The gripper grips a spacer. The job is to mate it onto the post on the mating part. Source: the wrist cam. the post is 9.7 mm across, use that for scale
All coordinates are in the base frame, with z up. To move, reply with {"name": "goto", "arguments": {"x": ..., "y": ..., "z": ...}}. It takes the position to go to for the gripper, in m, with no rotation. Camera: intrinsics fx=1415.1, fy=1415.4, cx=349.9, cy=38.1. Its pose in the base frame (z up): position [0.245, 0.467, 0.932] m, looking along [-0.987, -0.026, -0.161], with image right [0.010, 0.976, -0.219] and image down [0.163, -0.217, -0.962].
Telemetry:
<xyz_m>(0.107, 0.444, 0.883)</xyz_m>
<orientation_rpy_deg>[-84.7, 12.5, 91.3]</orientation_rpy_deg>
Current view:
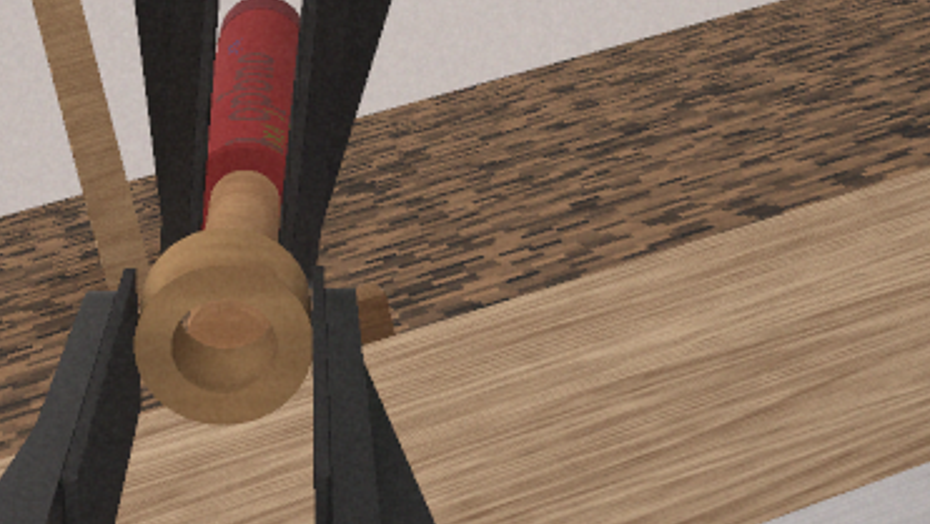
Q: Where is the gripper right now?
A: (0.107, 0.444, 0.883)
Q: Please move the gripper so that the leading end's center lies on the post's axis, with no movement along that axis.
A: {"name": "goto", "arguments": {"x": 0.106, "y": 0.442, "z": 0.876}}
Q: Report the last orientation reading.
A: [-84.7, 12.5, 91.3]
